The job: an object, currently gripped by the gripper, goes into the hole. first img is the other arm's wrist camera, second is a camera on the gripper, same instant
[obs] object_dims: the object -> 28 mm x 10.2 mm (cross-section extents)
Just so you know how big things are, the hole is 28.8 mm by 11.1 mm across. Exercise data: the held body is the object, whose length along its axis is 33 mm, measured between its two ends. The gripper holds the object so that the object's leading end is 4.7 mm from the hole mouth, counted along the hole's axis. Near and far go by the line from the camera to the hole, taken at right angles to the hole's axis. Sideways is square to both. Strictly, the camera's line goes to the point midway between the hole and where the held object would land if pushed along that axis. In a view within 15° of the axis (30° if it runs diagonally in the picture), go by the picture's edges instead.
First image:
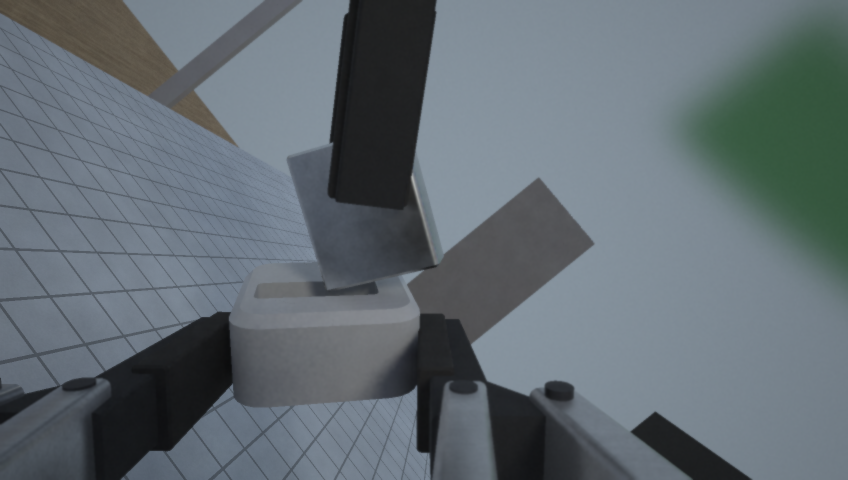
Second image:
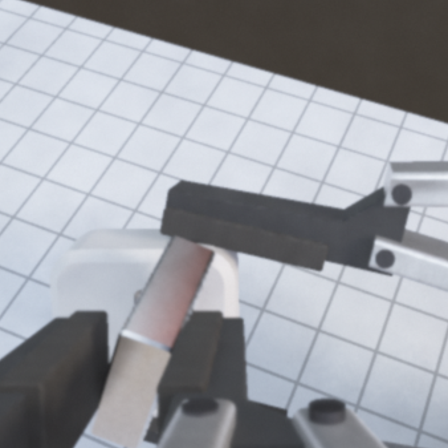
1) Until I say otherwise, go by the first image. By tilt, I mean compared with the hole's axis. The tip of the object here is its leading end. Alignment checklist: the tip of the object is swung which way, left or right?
right
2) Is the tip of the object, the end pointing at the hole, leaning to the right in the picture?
Yes
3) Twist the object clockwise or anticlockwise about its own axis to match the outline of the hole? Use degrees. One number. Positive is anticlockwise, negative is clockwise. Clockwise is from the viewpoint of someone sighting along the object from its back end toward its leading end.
21
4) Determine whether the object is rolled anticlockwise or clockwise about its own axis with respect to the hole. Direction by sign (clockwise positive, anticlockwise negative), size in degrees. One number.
21
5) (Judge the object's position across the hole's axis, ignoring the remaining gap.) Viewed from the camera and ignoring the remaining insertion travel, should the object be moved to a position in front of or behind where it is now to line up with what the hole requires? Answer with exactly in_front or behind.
behind
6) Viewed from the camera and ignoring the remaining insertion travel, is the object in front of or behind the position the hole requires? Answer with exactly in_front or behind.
in_front
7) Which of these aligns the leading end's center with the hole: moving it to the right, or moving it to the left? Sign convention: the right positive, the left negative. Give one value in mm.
-16.3
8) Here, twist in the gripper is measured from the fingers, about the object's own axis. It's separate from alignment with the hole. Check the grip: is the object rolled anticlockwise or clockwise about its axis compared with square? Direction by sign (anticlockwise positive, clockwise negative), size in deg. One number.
-19
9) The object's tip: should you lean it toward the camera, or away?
away
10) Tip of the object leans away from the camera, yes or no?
No
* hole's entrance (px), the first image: (317, 288)
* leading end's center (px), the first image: (386, 275)
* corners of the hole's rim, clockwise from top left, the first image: (257, 283), (374, 279), (379, 294), (252, 298)
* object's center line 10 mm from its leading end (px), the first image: (374, 234)
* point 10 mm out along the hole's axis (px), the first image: (317, 248)
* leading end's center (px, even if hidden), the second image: (177, 290)
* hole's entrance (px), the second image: (159, 348)
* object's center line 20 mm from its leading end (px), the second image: (150, 350)
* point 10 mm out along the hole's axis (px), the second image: (153, 368)
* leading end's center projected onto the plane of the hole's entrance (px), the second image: (180, 283)
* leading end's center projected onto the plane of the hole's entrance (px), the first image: (385, 293)
